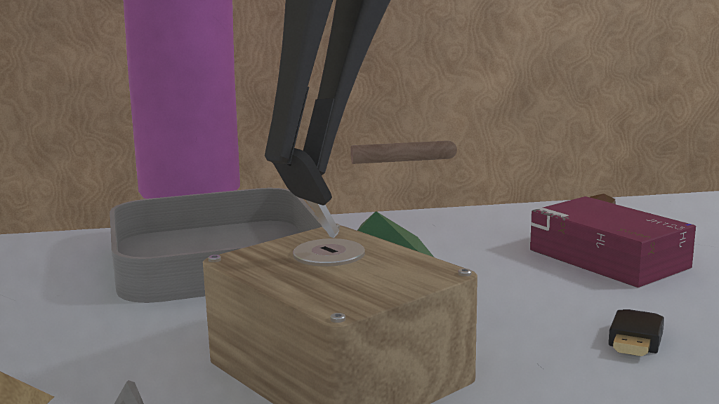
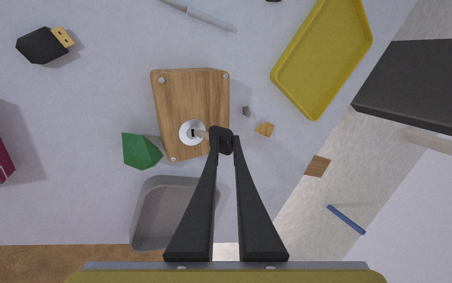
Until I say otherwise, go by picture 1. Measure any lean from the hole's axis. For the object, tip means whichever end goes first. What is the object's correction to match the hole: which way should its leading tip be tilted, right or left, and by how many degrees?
Left, 22.6 degrees

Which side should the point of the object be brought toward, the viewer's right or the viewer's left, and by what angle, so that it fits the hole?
The viewer's left, 22.6°

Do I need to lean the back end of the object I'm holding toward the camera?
No.

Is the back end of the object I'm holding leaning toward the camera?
Yes.

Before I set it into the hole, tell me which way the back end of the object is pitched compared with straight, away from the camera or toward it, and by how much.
Toward the camera by 19.1°

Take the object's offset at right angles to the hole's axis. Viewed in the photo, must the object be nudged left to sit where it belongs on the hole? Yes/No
Yes

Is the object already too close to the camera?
Yes

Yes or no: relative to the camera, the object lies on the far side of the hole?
No
